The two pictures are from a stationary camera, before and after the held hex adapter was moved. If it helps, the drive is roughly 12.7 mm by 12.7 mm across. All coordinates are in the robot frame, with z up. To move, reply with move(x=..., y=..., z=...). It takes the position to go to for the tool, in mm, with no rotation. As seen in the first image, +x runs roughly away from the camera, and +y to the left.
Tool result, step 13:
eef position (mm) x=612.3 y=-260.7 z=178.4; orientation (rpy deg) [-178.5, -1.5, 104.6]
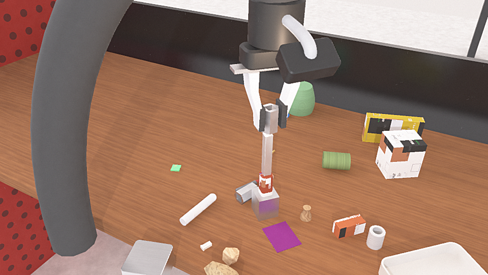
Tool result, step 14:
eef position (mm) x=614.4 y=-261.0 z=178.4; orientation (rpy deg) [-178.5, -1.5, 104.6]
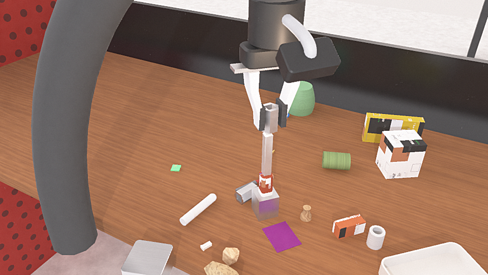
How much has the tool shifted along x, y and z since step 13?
x=2.1 y=-0.3 z=0.0
